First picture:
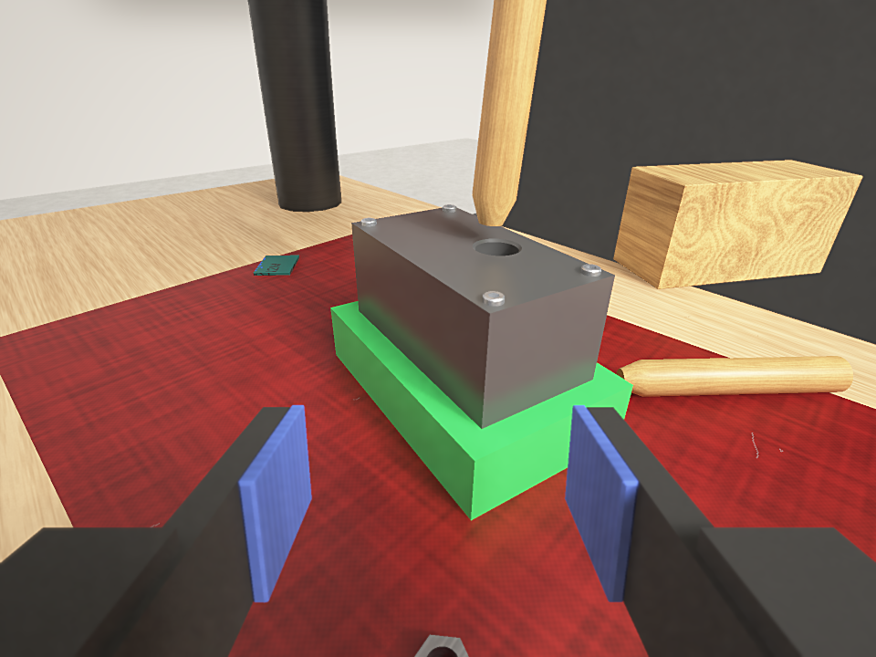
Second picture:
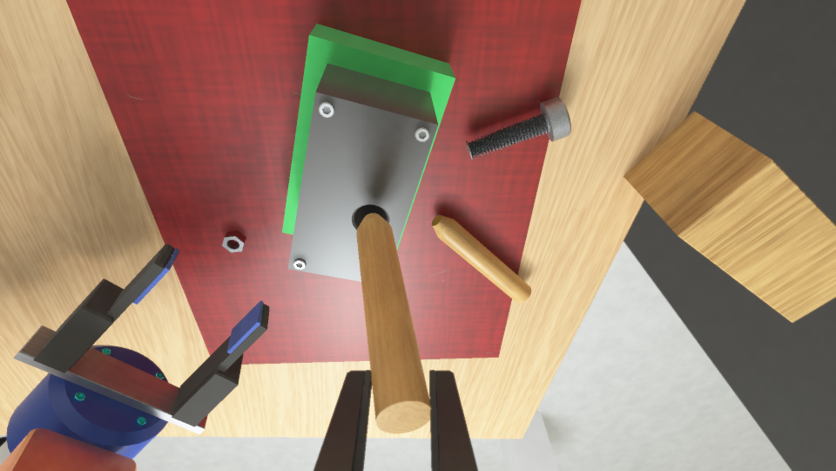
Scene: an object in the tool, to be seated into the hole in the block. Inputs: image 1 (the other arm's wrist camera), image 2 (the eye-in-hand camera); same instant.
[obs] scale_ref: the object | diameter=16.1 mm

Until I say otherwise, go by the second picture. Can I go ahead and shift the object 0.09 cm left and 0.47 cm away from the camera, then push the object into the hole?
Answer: No. Tilt the object's tail end 7 degrees left, pivoting on its leading end. Then make that move, and push it straight in.
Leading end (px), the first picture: [490, 223]
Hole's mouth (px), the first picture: [497, 246]
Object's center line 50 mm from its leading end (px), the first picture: [510, 70]
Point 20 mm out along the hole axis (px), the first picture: [501, 192]
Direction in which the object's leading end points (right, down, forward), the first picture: [-0.09, 0.90, 0.42]
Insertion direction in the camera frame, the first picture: [-0.01, 0.86, 0.50]
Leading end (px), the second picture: [372, 220]
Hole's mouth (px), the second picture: [370, 220]
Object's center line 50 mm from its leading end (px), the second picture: [384, 296]
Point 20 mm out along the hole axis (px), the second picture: [369, 245]
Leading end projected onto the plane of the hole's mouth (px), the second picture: [373, 212]
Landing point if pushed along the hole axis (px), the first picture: [489, 243]
